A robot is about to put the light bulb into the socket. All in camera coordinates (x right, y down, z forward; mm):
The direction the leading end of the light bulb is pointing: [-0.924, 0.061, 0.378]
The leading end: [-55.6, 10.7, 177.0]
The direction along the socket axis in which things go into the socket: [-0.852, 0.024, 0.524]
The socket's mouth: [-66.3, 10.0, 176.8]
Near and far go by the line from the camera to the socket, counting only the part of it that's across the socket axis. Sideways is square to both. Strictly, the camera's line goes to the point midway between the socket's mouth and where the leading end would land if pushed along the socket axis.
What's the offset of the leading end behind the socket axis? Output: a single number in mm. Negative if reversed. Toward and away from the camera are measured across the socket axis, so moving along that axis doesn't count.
5.7

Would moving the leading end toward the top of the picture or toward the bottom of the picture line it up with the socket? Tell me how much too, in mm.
0.6 mm up

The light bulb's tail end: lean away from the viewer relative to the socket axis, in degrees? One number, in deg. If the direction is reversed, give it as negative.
9

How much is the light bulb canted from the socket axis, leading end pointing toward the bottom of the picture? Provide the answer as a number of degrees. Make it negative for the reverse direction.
3
